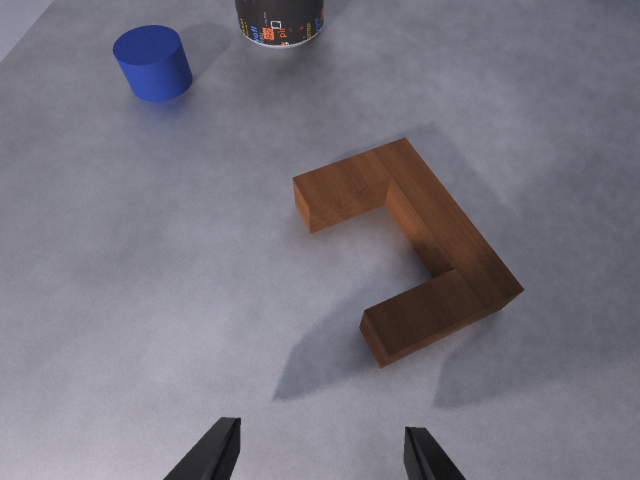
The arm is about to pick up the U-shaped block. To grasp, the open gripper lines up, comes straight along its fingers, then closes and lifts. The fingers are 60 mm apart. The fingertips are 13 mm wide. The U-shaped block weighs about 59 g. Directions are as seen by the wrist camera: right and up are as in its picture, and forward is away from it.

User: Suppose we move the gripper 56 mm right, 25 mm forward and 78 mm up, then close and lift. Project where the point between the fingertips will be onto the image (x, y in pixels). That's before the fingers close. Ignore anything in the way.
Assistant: (451, 227)

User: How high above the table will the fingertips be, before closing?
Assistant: 37 mm

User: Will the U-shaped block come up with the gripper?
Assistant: No
